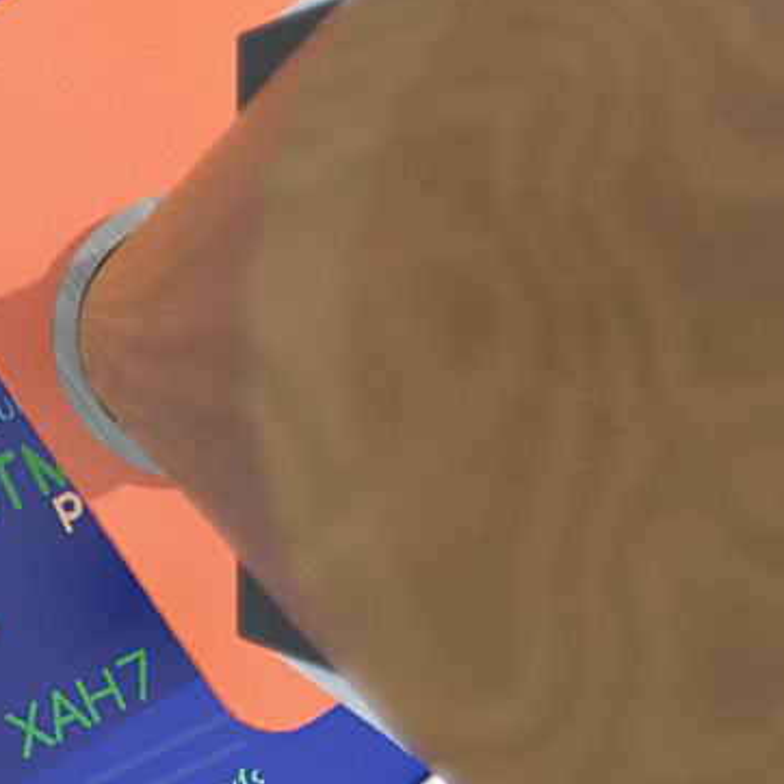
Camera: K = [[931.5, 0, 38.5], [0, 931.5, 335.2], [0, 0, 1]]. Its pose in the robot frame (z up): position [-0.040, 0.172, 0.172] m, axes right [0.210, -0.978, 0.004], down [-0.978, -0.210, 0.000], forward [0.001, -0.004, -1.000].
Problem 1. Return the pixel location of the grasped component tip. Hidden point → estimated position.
x=189, y=334
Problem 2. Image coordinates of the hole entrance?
x=198, y=334
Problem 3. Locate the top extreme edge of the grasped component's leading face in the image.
x=189, y=237
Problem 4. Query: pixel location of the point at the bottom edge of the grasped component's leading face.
x=189, y=431
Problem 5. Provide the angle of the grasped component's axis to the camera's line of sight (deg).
9 deg
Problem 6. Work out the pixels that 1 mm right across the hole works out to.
6.9
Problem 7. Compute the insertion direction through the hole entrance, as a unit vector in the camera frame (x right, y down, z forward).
[0.00, 0.00, 1.00]
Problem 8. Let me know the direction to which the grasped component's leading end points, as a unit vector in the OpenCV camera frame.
[0.00, 0.00, 1.00]
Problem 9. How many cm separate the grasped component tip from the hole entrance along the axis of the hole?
Hard to tell from nearly end-on: roughly 0.00 to 0.70 cm. A side view would help.
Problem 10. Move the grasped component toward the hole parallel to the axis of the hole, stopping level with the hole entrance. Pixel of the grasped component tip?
x=188, y=334
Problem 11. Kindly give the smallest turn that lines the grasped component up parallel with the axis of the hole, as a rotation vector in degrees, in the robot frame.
[0, 0, 0]
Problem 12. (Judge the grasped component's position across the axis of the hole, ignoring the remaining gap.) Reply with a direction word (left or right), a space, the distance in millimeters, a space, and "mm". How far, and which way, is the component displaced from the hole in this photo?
left 1.5 mm
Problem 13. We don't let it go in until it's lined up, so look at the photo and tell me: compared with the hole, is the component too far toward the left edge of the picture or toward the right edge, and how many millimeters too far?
Toward the left edge, 1.5 mm
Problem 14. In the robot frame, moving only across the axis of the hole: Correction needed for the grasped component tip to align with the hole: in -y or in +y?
-y
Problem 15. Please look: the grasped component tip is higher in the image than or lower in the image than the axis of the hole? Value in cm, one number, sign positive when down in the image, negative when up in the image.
+0.01
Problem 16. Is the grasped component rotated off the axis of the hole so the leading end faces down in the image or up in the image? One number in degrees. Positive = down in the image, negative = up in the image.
0
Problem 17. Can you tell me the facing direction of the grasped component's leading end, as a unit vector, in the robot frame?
[0.00, 0.00, -1.00]
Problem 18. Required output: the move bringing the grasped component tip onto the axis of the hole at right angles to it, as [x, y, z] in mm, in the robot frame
[0.4, -1.4, 0.0]
